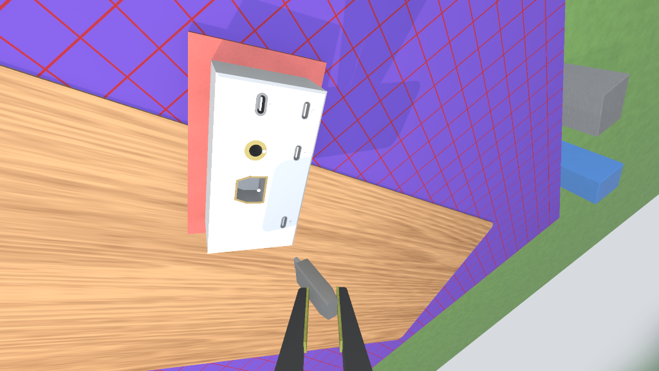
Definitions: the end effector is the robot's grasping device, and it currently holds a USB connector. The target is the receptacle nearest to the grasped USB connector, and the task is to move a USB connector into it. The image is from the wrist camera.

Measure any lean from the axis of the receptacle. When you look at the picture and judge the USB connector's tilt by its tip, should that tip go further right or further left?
The tip should go further right.
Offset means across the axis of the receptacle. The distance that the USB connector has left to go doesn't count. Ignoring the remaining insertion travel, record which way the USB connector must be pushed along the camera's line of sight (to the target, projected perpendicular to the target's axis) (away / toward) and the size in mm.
Toward, 4.1 mm
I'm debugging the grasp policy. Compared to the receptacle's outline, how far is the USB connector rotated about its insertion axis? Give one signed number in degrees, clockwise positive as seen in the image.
-12°
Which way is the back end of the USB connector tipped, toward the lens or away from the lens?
Toward the lens
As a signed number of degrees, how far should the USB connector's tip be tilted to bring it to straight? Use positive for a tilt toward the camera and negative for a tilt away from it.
+4°
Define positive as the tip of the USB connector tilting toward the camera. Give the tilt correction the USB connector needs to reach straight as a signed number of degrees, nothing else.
4
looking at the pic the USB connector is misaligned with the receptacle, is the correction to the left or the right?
to the right
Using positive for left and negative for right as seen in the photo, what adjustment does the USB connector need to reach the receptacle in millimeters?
-2.5 mm
